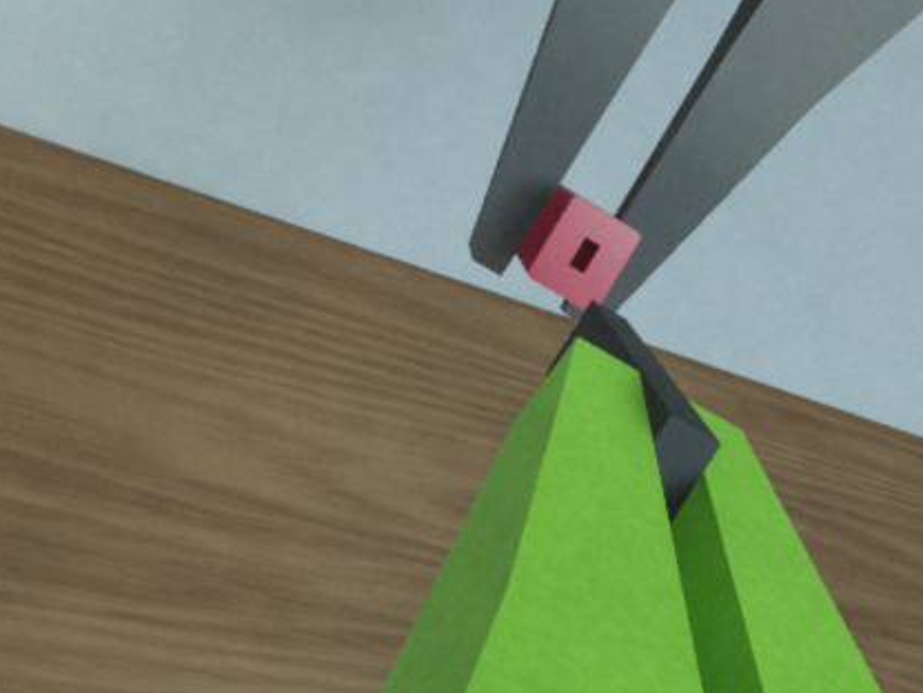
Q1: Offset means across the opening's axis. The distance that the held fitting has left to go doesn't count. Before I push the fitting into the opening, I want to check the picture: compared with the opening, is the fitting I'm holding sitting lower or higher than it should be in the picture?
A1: lower

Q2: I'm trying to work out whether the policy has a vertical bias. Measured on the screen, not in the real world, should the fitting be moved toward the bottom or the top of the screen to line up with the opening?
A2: Top

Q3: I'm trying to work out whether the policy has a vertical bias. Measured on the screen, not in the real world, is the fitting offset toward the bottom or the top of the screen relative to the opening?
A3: Bottom

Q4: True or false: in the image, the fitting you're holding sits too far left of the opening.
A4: True

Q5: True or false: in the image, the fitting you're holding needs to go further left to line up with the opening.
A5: False

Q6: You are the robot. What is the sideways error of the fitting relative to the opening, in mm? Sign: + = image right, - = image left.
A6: -3.2 mm

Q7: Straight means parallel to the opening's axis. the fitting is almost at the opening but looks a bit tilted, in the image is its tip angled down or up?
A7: its tip is angled up.

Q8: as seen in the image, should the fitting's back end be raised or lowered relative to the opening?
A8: it should be raised.

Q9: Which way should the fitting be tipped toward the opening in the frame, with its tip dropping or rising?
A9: dropping
